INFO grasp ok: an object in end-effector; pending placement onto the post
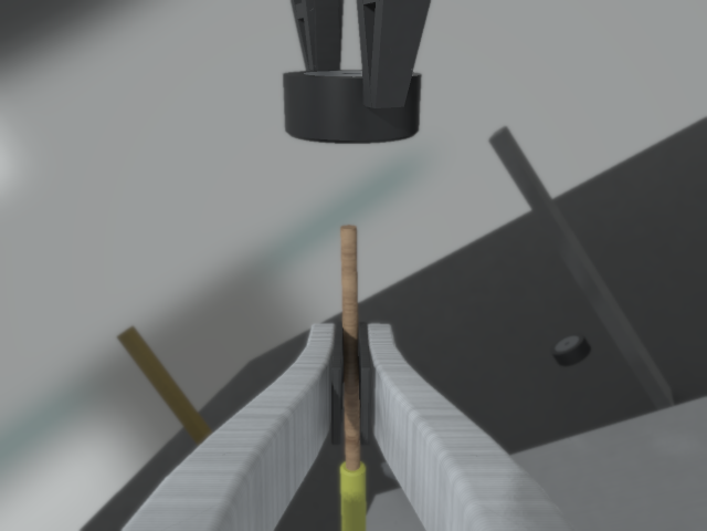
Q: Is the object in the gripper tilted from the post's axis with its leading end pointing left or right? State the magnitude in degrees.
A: Left, 1 deg

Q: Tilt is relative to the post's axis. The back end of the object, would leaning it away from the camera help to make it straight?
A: Yes

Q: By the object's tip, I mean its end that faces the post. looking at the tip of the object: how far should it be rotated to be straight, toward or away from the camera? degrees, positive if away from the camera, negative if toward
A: -3°

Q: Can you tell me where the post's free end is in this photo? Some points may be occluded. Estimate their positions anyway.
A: (348, 226)

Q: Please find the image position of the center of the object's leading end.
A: (351, 132)

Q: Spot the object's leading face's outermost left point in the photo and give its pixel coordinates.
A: (285, 132)

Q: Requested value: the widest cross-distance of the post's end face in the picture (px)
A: 17 px

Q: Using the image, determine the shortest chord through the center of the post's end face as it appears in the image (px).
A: 4 px

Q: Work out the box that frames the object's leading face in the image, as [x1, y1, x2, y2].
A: [285, 123, 418, 144]

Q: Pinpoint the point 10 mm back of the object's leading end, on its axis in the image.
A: (352, 83)

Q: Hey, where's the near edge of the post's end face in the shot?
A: (348, 229)

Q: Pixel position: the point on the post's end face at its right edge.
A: (357, 226)

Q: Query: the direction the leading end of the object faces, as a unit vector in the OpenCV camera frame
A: [0.00, 0.93, 0.37]

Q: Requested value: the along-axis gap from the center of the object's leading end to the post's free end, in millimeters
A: 20.5 mm

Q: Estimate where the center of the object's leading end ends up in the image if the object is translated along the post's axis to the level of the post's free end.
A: (353, 227)

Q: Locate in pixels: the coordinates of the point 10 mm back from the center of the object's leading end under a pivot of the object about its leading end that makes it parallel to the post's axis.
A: (351, 83)

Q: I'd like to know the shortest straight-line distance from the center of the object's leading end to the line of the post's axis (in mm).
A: 1.1 mm
